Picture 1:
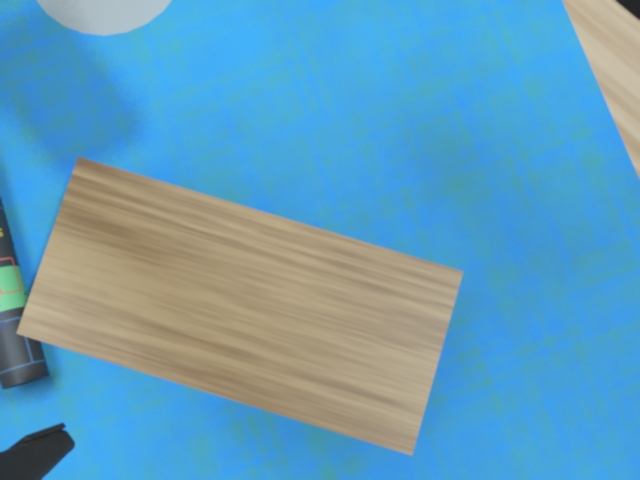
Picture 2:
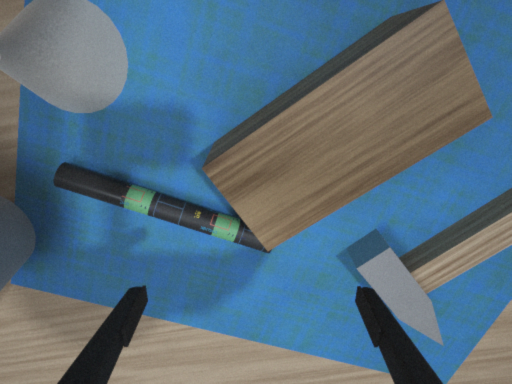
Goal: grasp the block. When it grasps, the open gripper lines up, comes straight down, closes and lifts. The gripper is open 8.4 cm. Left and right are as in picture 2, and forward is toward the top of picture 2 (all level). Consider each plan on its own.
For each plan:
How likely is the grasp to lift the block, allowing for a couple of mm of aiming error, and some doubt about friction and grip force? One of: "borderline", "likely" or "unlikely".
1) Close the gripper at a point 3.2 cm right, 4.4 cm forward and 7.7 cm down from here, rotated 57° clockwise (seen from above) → likely
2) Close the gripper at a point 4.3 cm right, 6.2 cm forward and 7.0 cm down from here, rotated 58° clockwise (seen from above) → likely
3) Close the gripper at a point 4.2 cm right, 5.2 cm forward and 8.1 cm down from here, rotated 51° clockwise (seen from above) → likely
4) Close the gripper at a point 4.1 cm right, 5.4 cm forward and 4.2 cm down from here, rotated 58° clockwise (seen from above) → borderline
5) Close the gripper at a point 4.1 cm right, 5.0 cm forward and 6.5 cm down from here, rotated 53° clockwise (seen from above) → likely
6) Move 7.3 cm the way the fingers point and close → unlikely
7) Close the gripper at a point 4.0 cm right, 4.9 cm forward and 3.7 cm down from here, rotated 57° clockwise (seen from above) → unlikely
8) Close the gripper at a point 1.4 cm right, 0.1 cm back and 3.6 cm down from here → unlikely
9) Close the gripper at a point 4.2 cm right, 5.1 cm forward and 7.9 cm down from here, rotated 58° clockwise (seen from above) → likely
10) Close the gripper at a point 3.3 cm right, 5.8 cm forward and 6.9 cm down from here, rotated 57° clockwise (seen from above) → likely
